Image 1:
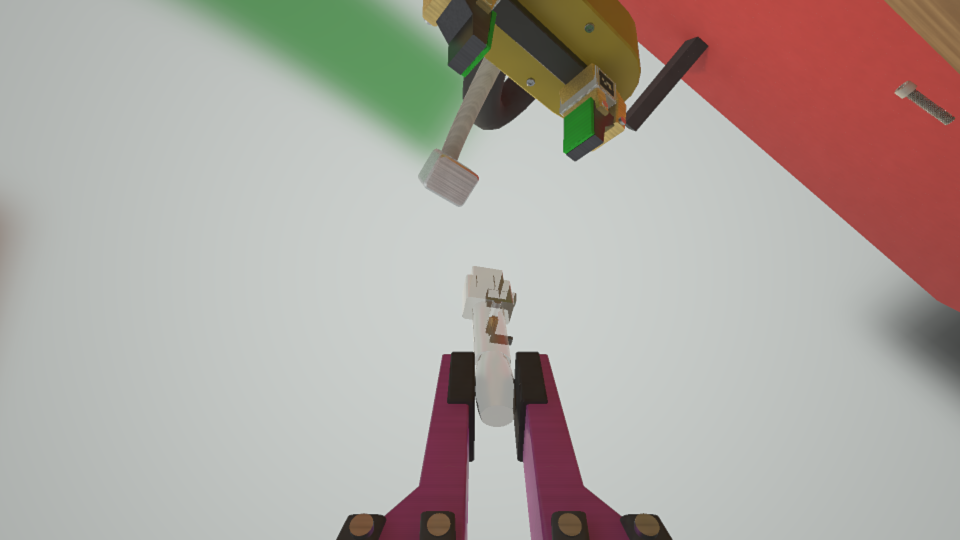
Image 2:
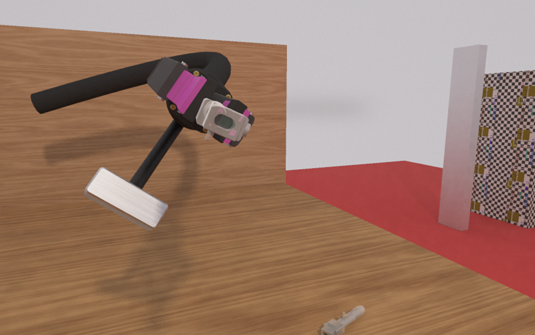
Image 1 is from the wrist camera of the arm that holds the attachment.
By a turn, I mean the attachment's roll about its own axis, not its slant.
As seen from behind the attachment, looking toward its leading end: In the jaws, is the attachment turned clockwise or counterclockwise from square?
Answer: clockwise
